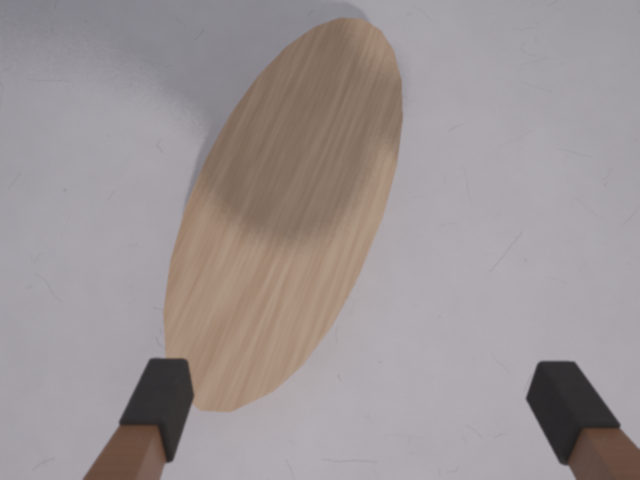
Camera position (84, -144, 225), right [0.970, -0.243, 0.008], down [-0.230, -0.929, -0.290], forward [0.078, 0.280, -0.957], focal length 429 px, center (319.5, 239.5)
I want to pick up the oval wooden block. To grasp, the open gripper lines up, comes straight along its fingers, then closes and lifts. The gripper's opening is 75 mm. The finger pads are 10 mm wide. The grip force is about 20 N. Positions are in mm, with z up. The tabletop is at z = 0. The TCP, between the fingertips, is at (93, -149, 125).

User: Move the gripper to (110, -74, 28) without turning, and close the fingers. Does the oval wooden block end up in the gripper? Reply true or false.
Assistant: false

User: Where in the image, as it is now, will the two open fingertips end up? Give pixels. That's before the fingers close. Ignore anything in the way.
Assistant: (256, 210) and (409, 211)

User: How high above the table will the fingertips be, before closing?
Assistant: 28 mm
